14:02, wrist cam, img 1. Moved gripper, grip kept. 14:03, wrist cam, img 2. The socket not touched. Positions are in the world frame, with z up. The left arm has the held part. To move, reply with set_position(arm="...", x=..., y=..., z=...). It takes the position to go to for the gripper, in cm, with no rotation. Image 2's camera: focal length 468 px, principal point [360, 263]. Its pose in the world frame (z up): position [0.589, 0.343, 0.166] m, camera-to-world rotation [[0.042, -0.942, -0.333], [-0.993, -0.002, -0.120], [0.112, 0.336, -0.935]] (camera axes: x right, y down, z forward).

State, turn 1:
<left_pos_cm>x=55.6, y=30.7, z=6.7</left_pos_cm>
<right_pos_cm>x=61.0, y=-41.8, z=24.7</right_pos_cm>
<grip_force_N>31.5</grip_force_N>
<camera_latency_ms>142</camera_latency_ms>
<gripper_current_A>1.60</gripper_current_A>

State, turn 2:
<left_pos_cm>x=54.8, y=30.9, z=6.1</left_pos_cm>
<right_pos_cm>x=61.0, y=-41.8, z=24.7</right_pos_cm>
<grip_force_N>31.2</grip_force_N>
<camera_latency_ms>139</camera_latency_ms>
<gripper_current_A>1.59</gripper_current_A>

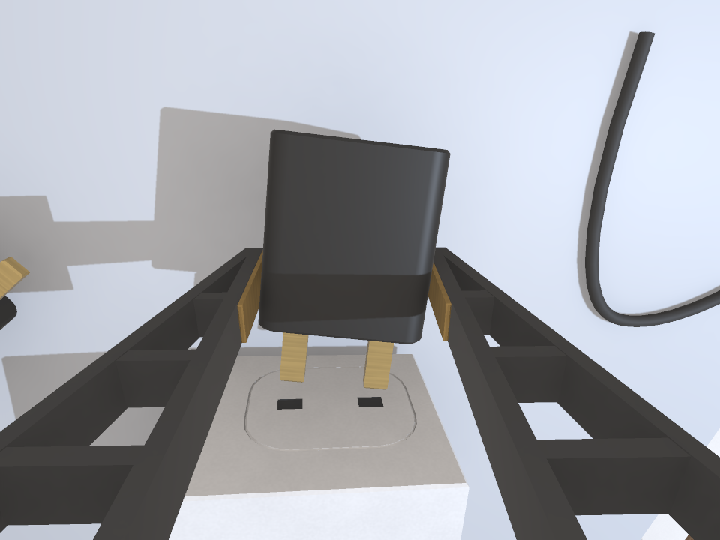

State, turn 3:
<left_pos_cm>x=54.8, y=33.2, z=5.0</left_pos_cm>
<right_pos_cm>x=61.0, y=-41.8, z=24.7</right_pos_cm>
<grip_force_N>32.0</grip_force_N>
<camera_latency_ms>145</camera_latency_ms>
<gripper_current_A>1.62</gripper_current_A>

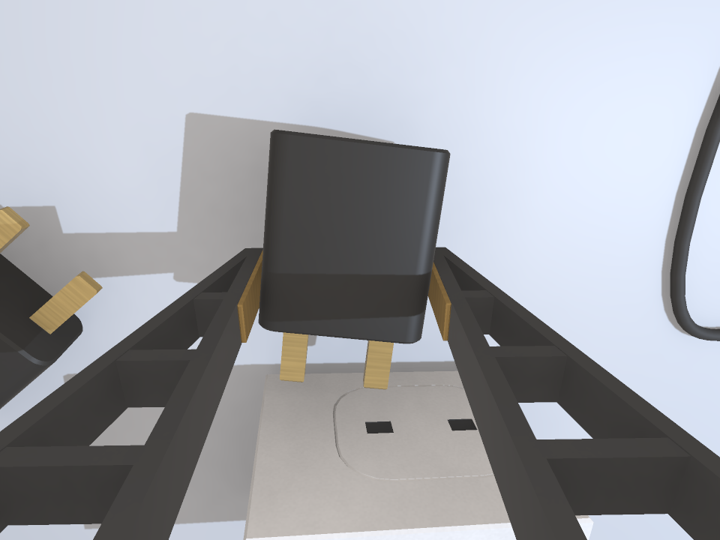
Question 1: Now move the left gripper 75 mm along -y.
set_position(arm="left", x=54.8, y=25.7, z=5.0)
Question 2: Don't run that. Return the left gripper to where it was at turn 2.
set_position(arm="left", x=54.8, y=30.9, z=6.1)
